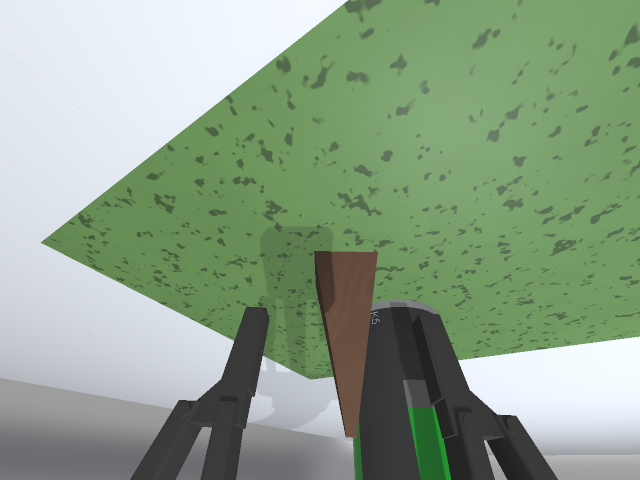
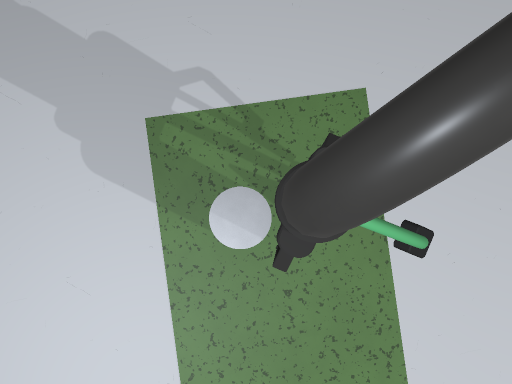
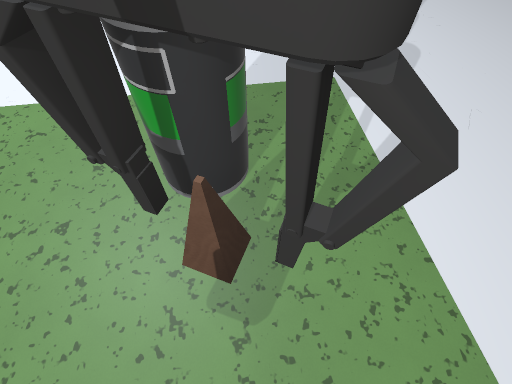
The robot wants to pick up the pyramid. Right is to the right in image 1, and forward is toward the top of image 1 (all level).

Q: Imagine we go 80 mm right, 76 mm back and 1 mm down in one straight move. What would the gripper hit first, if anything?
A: The can
